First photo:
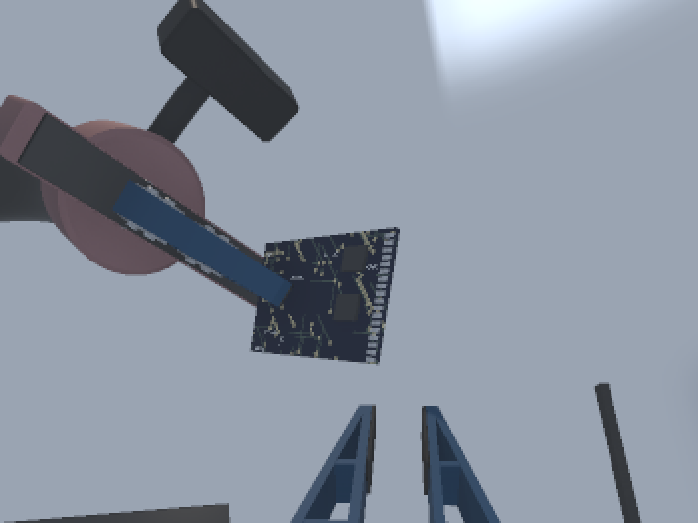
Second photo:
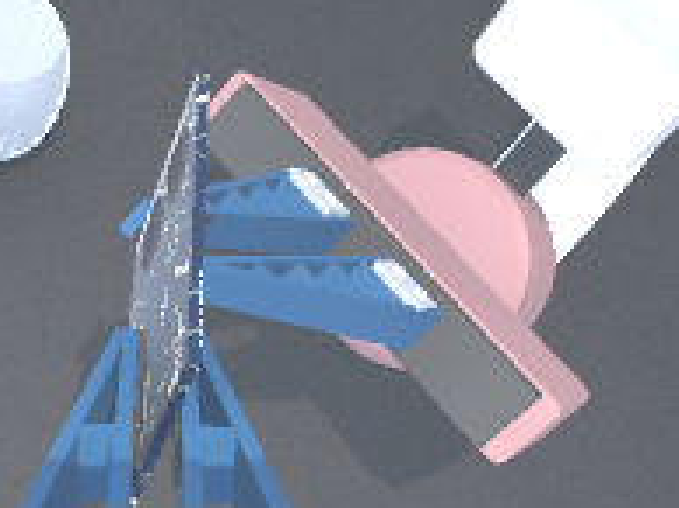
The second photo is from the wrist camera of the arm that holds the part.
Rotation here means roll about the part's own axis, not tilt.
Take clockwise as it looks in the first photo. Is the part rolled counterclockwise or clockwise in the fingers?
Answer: counterclockwise

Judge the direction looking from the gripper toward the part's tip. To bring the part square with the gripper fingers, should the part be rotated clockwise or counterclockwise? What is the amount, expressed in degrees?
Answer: counterclockwise, 15.0°

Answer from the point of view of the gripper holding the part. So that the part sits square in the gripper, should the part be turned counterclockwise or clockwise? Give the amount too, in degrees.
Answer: counterclockwise, 15.0°

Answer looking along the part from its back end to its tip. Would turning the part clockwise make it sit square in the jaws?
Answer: no
